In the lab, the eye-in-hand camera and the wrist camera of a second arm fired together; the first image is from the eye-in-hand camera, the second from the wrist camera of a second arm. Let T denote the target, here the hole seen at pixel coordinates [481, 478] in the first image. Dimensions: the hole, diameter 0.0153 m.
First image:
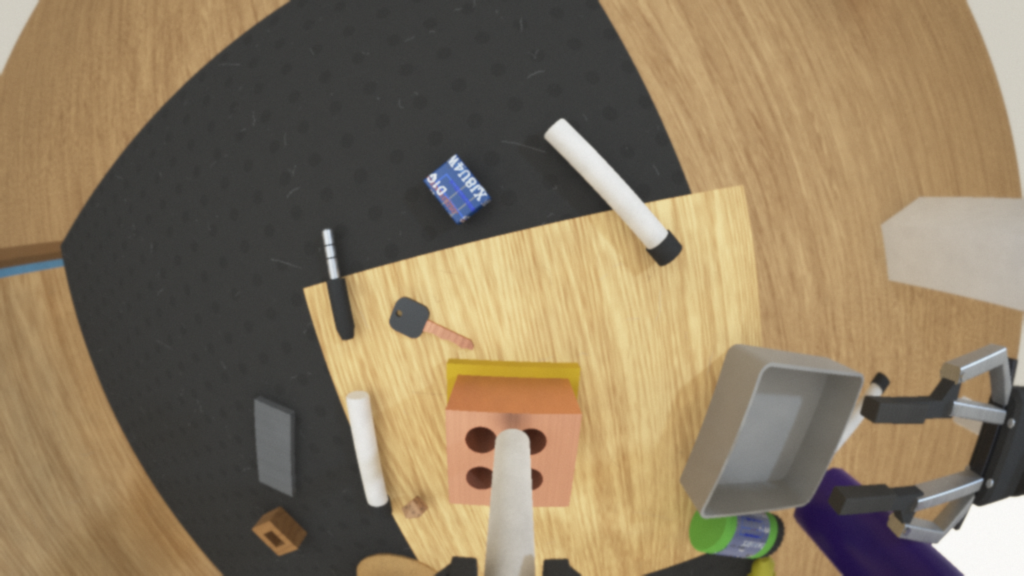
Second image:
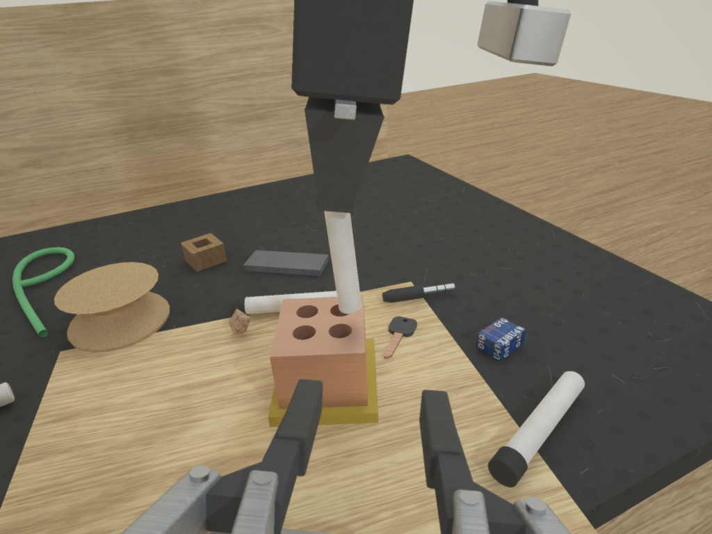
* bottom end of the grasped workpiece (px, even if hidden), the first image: (512,441)
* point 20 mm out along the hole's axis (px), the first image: (478,503)
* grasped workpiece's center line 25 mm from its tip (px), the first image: (511,477)
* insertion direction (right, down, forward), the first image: [0.00, -0.15, 0.99]
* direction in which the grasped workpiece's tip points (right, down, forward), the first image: [0.01, -0.21, 0.98]
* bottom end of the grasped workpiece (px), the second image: (350,308)
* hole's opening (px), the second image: (307,311)
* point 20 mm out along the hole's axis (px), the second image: (304,287)
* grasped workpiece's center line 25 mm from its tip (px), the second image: (345,275)
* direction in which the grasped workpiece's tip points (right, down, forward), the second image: [0.11, 0.87, 0.49]
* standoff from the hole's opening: 11.2 mm
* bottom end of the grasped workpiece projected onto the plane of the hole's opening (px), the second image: (351,322)
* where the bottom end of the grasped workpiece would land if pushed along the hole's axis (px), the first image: (512,428)
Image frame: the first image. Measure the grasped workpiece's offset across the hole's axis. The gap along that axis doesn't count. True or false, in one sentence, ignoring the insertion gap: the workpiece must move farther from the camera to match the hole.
True, it must move farther from the camera.
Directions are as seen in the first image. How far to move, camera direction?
31.0 mm away from the camera.
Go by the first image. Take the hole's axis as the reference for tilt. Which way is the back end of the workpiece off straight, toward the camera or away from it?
Away from the camera, by 3°.
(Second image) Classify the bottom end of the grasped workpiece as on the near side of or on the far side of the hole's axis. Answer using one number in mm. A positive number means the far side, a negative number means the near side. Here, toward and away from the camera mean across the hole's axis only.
-17.6
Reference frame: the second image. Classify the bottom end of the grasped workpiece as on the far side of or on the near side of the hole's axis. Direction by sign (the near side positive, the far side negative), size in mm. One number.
17.6
